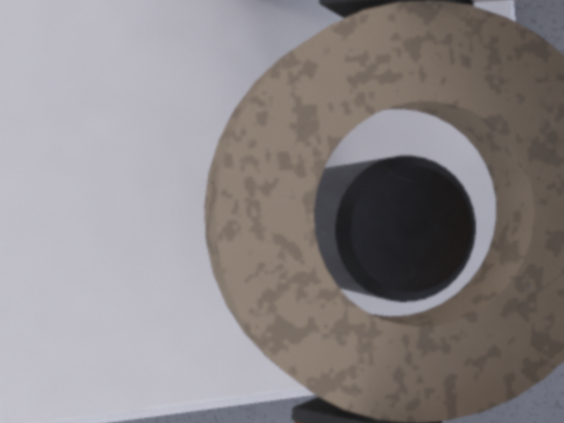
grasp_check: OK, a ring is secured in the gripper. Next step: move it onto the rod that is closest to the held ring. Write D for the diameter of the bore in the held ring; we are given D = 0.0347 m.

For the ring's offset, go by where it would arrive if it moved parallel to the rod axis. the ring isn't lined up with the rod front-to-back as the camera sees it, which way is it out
forward, toward the camera
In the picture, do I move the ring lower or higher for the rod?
Move it lower in the picture.
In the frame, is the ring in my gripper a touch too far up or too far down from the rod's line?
up
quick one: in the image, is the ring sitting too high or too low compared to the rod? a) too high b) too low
a
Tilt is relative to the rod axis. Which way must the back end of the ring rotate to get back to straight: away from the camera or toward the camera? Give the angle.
Away from the camera, 3°
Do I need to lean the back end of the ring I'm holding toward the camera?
No.
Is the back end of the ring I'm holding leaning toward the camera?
Yes.
